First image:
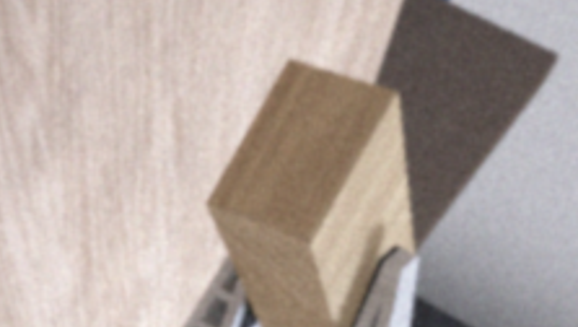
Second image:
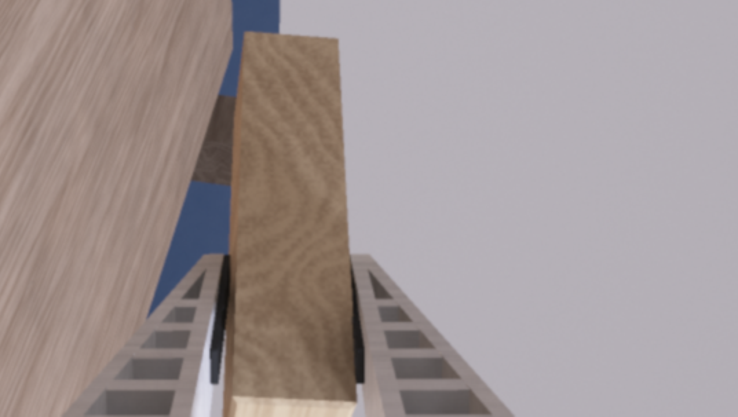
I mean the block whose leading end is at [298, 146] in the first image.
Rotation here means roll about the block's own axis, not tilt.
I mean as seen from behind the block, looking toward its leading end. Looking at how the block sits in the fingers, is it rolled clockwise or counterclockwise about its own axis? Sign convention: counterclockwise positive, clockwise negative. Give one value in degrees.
-7
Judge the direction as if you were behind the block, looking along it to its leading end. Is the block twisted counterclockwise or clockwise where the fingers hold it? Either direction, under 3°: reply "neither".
clockwise
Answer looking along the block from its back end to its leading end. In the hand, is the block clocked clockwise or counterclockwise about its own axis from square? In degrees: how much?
clockwise, 7°
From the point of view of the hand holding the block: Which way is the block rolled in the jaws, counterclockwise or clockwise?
clockwise
